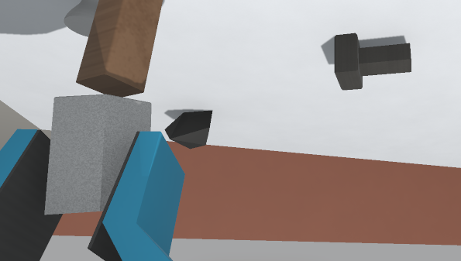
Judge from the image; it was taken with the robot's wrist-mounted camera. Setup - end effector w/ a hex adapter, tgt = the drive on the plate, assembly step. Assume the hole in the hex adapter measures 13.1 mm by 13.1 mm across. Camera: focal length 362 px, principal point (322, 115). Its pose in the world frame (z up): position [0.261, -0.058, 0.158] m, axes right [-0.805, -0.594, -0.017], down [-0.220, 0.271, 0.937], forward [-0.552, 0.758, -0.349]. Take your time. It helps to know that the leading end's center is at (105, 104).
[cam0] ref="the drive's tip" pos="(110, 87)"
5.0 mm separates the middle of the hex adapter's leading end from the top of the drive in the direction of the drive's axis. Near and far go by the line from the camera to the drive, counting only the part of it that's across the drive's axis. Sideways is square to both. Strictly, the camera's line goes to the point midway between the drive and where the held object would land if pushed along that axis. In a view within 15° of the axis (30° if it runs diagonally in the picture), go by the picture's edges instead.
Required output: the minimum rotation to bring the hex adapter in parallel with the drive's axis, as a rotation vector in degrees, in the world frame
[5, 9, 0]
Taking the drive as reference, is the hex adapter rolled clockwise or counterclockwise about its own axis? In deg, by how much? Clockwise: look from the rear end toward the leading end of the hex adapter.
counterclockwise, 35 degrees
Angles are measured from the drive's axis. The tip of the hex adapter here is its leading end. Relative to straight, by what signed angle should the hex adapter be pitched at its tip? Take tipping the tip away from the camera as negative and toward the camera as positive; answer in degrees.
-6°
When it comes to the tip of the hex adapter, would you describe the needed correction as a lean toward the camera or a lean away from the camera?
Away
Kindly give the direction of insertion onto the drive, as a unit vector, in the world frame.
[0.00, 0.00, -1.00]
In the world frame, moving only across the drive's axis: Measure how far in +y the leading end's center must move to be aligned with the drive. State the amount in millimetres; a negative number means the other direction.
-1
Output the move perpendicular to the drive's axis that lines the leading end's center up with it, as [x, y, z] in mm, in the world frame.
[-0.2, -1.3, 0.0]
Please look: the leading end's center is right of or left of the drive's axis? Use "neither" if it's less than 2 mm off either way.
neither
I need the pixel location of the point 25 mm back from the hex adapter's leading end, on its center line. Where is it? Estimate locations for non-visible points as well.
(100, 195)
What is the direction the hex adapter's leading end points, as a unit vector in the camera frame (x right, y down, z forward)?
[-0.06, -0.98, 0.19]
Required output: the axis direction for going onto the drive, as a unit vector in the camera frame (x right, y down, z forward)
[0.02, -0.94, 0.35]
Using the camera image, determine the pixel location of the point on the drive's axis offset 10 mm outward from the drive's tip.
(102, 120)
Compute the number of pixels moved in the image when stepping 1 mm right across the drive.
4.1
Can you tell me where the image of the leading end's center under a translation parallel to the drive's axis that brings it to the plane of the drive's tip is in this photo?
(109, 88)
